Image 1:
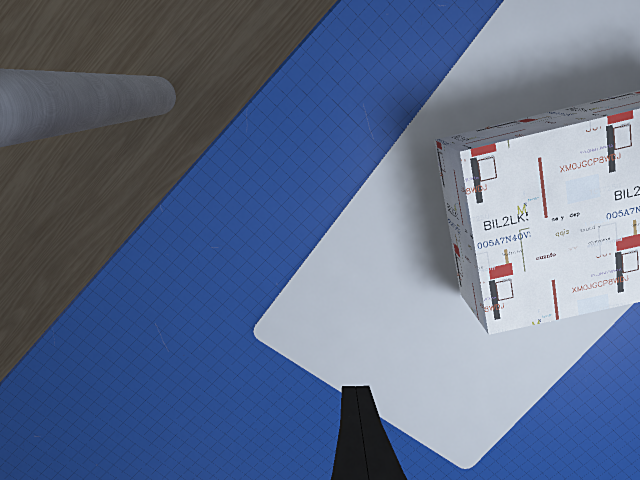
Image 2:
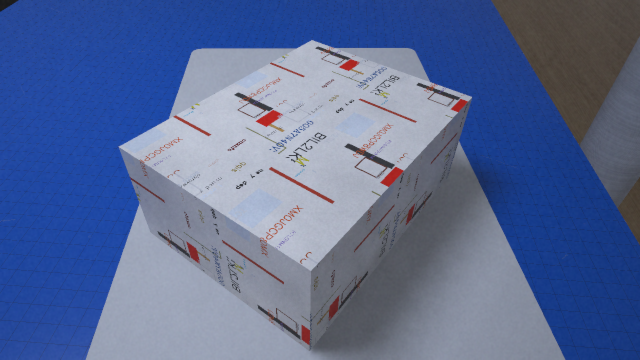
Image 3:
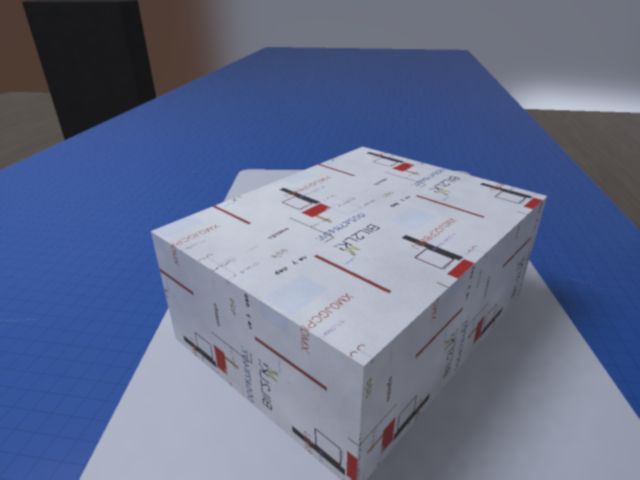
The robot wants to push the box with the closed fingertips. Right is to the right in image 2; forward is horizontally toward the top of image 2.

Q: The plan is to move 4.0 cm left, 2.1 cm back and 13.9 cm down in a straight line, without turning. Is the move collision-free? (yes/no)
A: yes
